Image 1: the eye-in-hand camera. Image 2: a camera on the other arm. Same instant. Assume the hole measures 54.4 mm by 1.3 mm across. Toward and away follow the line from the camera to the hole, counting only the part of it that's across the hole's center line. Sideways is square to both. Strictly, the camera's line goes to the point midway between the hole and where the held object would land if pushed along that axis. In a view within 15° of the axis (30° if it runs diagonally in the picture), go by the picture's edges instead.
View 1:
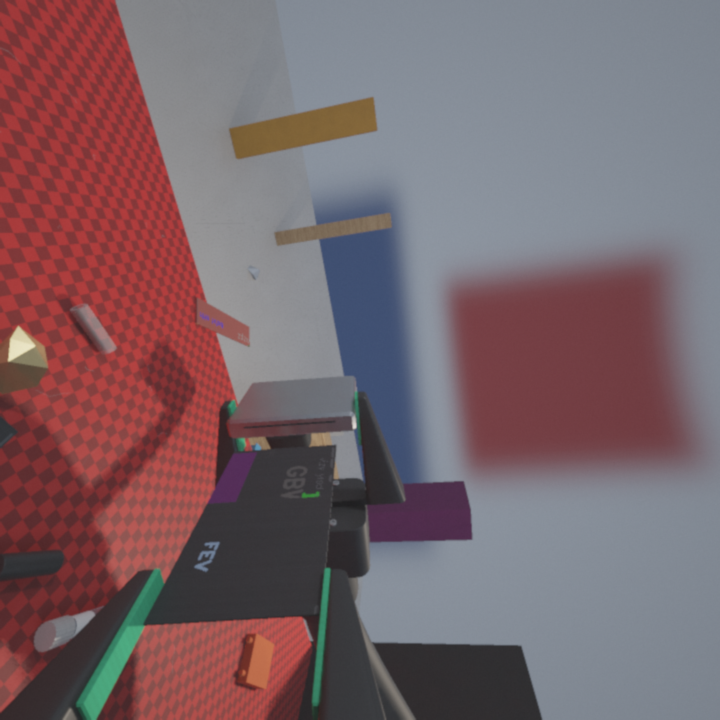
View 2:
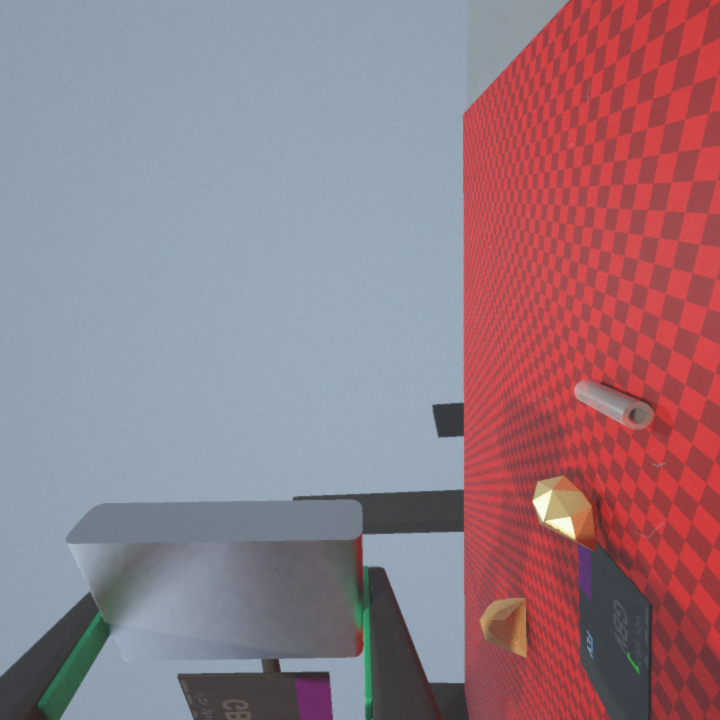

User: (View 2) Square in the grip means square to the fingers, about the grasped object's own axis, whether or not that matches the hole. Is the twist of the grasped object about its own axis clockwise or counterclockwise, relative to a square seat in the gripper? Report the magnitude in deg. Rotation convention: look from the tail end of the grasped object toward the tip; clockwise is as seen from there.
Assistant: counterclockwise, 5 degrees

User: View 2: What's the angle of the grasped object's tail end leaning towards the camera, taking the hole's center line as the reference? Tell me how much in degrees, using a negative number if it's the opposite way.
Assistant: 0

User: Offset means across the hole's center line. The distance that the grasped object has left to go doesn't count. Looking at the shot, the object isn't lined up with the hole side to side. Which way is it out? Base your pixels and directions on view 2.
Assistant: Left

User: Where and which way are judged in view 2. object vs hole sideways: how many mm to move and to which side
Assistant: 2.1 mm, right
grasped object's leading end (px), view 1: (285, 448)
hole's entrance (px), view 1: (289, 424)
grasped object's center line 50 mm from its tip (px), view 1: (261, 524)
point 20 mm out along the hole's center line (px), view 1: (282, 444)
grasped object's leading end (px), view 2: (253, 673)
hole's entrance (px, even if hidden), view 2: (251, 633)
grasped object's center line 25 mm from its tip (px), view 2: (261, 710)
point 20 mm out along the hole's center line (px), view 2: (258, 667)
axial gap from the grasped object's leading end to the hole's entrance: 22.4 mm
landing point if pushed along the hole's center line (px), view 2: (244, 635)
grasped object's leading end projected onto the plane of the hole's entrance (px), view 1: (292, 425)
